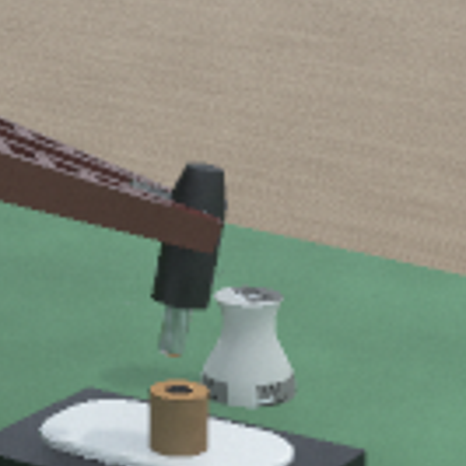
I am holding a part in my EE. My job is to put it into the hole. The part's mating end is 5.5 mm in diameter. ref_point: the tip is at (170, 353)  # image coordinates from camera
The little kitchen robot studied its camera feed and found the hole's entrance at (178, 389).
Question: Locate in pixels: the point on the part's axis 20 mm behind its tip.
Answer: (187, 258)

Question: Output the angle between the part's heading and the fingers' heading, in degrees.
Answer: 79

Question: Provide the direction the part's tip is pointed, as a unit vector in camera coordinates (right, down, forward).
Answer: [-0.16, 0.98, 0.15]

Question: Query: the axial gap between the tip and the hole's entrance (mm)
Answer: 7.2

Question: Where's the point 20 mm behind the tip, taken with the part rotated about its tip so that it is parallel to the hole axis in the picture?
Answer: (170, 257)

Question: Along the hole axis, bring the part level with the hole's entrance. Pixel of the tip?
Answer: (170, 388)

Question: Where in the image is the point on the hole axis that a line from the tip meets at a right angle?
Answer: (179, 355)

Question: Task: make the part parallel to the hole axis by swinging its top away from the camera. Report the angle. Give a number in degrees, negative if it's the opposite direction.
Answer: -3

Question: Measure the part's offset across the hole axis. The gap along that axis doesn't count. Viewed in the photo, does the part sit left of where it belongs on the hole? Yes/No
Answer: Yes

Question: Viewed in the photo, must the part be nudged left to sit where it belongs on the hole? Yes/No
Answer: No
